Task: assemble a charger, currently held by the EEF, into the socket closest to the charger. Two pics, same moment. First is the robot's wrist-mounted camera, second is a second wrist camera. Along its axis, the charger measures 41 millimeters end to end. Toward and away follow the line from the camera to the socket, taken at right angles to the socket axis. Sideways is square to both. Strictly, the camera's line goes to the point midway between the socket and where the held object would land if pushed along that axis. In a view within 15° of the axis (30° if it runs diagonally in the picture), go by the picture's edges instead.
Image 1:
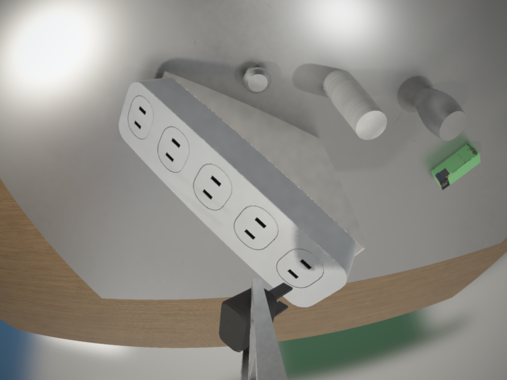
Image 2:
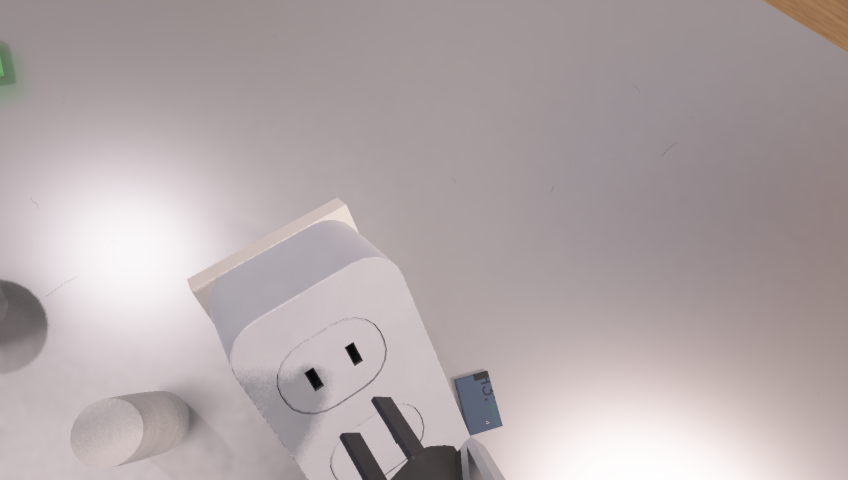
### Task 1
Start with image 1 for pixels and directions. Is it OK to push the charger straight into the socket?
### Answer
No. Tilt the charger's tail end 19° to the right and 7° away from the viewer, pivoting on its leading end. Twist it 34° clockwise, as seen from its tail end. Shift the charger 1.1 mm to the left. Then guide it straight in.
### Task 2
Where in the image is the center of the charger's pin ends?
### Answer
(286, 295)
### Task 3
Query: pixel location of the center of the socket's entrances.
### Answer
(299, 269)
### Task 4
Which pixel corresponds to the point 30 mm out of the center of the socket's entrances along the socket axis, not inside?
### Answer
(279, 302)
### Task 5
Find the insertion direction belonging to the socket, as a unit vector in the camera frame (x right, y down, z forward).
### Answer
[0.47, -0.38, 0.80]
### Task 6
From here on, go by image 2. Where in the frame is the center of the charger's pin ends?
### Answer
(364, 415)
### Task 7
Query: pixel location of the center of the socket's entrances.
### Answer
(334, 366)
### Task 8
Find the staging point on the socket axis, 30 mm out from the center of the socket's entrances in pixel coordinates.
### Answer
(379, 433)
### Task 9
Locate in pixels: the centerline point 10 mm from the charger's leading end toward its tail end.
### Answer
(384, 449)
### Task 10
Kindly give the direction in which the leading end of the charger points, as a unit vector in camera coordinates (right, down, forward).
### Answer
[-0.54, -0.61, 0.58]
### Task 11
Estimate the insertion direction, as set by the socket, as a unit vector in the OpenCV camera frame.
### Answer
[-0.48, -0.34, 0.81]
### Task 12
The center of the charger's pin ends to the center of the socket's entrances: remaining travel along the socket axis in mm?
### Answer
23.3 mm
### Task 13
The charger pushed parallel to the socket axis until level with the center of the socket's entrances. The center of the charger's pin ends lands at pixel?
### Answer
(331, 365)
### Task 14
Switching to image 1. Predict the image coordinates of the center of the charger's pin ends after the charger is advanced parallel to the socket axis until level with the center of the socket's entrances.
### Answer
(300, 269)
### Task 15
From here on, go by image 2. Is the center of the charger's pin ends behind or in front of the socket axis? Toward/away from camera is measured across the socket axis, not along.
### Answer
In front
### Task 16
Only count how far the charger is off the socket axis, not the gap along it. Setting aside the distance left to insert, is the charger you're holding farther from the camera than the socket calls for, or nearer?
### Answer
Nearer
